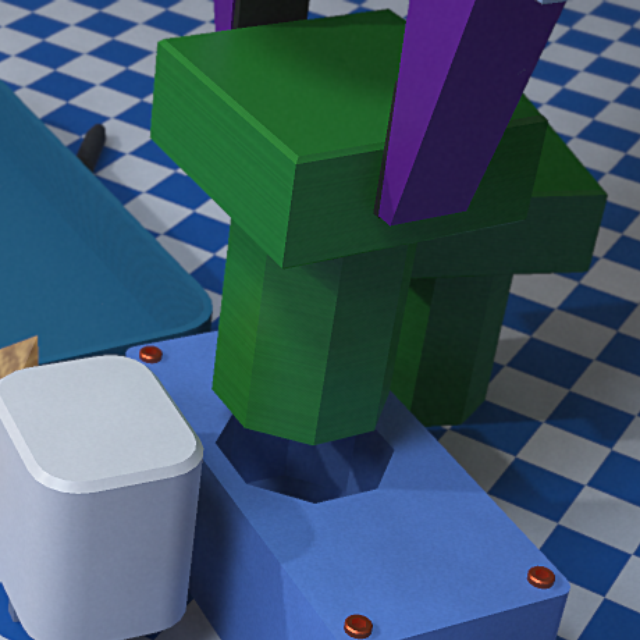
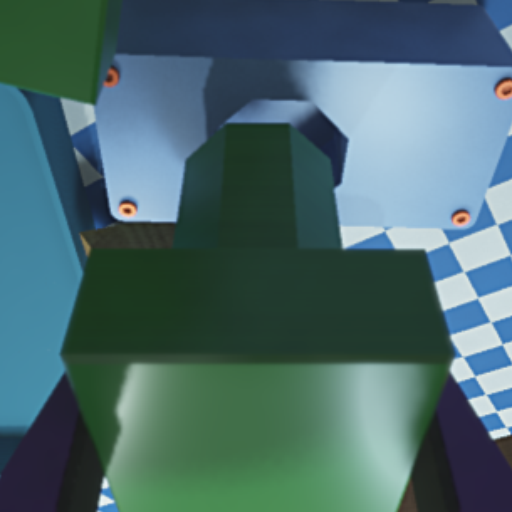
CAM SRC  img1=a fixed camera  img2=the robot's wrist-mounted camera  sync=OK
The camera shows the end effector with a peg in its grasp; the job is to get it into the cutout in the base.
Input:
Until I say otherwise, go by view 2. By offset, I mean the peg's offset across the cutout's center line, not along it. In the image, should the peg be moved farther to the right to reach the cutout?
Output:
Yes
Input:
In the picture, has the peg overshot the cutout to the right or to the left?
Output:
It has overshot to the left.
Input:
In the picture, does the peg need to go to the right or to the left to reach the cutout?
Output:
It needs to go to the right.
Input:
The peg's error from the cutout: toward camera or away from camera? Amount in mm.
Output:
Toward camera, 0.9 mm.
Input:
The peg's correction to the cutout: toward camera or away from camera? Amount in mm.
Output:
Away from camera, 0.9 mm.
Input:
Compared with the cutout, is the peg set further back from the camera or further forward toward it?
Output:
Further forward
